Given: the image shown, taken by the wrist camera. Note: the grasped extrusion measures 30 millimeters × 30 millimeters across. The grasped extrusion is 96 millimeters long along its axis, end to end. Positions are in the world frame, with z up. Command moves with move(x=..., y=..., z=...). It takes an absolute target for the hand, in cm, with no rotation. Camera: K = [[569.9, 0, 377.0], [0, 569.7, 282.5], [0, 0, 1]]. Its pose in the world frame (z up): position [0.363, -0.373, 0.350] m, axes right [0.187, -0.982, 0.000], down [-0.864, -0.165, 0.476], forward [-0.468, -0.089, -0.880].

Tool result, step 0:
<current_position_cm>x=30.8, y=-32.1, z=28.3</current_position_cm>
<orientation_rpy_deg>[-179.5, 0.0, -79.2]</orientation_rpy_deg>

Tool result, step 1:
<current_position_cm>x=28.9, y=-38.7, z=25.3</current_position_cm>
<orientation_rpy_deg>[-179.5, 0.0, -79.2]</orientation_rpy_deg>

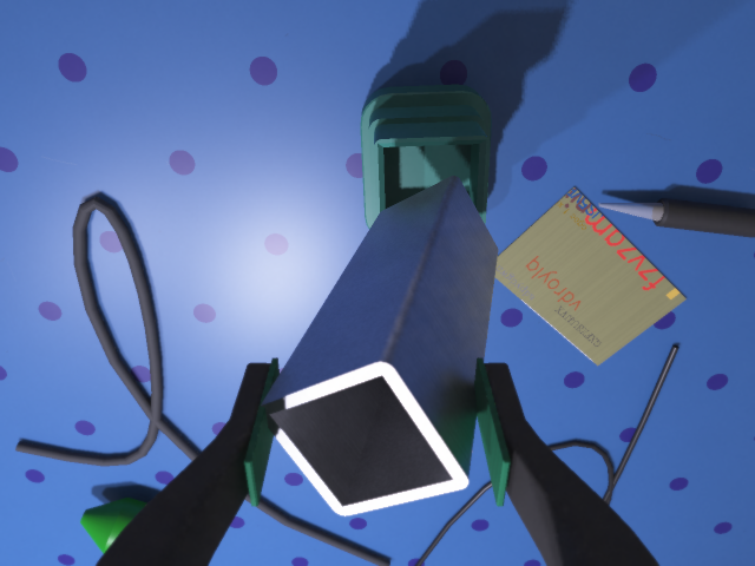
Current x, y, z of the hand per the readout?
x=28.9, y=-38.7, z=25.3
